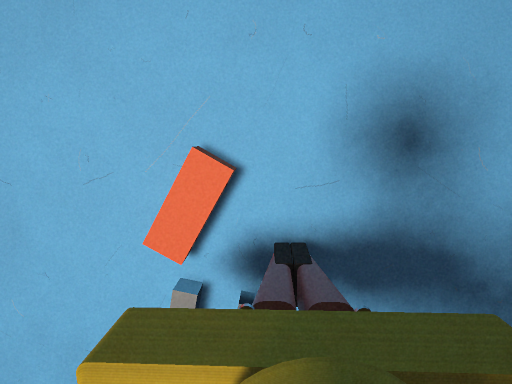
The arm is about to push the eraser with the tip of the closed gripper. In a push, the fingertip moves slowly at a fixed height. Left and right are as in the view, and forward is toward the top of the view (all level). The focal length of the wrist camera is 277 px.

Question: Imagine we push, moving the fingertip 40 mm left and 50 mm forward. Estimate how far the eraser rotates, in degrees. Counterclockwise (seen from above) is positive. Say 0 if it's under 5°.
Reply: 37

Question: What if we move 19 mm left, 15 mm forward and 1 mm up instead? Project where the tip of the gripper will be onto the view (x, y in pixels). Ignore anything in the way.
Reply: (251, 232)

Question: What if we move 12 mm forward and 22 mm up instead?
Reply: (293, 258)

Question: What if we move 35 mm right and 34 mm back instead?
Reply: (354, 322)
